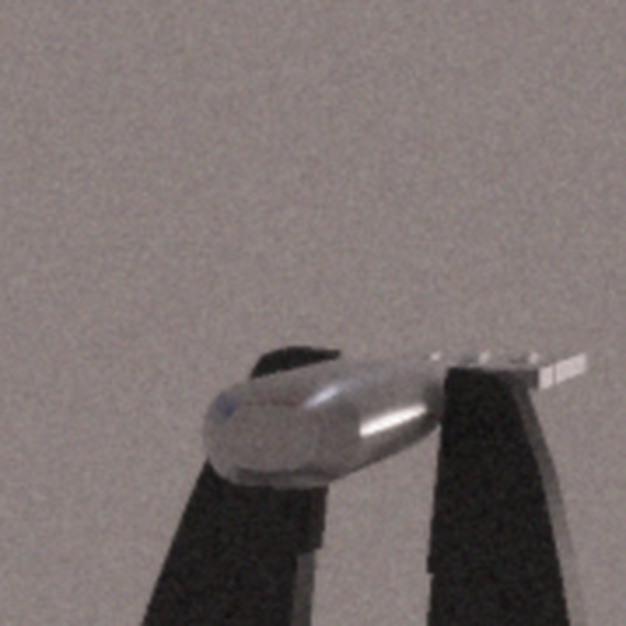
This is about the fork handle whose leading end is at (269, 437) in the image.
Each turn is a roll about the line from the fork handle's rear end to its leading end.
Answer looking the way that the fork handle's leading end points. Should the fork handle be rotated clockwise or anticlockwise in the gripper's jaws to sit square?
Anticlockwise
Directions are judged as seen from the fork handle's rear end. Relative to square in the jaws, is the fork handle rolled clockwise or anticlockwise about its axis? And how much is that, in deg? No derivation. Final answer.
6° clockwise
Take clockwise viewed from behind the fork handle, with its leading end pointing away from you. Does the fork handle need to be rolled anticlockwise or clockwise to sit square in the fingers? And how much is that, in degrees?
6° anticlockwise
